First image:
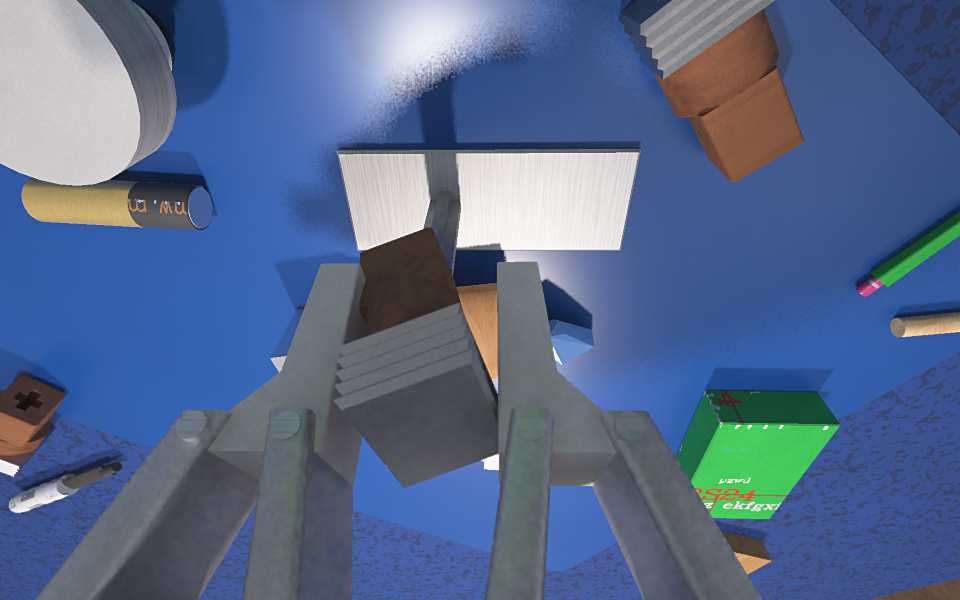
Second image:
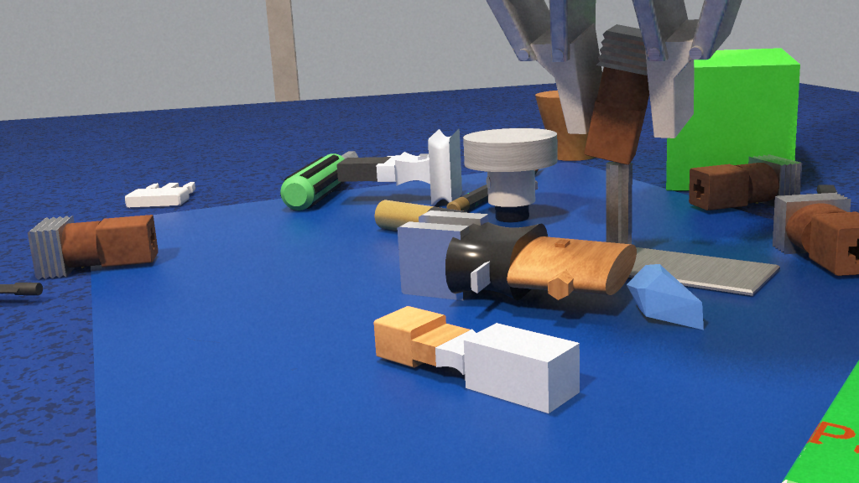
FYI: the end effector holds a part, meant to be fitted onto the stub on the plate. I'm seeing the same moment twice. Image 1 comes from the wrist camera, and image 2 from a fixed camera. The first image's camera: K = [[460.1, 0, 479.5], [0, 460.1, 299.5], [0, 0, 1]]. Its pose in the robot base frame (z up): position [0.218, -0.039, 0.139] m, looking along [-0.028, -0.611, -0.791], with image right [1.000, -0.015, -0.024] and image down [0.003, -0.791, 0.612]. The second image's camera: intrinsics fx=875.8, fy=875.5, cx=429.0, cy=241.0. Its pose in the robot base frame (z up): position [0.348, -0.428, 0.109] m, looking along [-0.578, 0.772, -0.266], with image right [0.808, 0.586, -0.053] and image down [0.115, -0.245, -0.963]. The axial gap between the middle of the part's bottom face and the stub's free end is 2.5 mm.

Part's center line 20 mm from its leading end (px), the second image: [620, 106]
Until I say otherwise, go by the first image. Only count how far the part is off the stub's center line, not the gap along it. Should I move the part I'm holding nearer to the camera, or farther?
I should move it farther.
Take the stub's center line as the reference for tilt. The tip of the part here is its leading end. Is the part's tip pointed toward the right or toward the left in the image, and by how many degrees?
Toward the left, 12.4°
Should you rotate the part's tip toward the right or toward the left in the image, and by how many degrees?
Toward the right, 12.4°
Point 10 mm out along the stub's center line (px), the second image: [619, 138]
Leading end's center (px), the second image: [609, 154]
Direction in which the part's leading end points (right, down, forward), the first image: [-0.20, -0.59, 0.78]
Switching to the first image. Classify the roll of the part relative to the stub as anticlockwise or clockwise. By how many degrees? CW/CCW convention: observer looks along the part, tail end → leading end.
15.6° anticlockwise
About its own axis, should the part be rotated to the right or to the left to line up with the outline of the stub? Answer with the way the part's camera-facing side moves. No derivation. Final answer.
Right
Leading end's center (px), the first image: [409, 269]
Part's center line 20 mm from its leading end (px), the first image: [417, 319]
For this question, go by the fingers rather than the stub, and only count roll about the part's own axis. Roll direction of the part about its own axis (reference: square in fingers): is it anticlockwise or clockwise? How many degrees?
14.9° anticlockwise
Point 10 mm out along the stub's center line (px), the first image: [428, 297]
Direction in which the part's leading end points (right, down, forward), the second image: [-0.14, 0.91, 0.38]
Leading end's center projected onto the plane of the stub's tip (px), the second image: [609, 160]
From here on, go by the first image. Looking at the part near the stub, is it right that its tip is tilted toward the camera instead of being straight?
No
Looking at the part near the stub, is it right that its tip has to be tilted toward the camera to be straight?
Yes
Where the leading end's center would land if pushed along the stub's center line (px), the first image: [410, 263]
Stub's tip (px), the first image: [433, 273]
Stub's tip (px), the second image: [619, 163]
